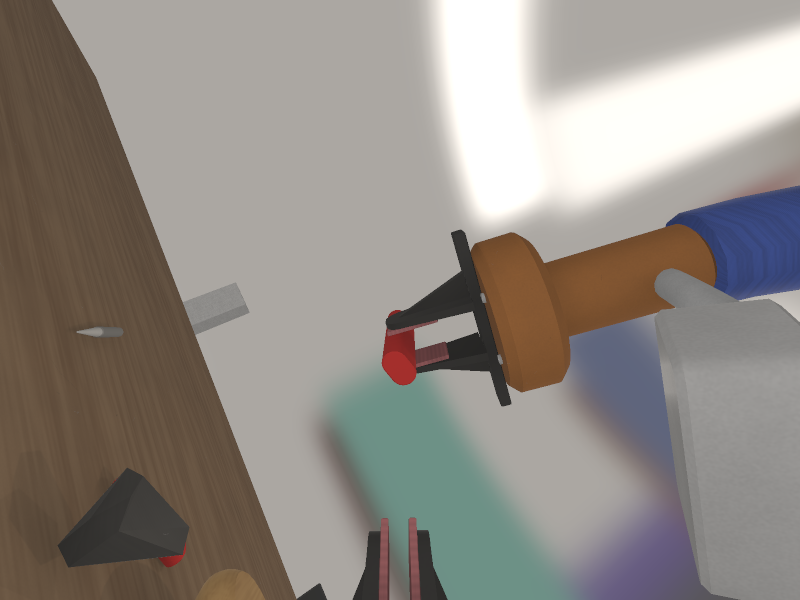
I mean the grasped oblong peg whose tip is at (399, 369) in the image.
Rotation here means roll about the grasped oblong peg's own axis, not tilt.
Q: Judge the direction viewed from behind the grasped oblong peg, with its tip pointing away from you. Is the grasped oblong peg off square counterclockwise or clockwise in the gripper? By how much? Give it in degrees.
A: 18.7° clockwise

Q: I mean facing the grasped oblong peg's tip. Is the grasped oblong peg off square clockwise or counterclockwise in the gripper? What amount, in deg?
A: 18.7° counterclockwise

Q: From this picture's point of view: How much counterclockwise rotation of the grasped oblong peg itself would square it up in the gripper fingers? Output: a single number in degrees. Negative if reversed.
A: -18.7

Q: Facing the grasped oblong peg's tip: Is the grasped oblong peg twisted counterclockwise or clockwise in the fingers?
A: counterclockwise
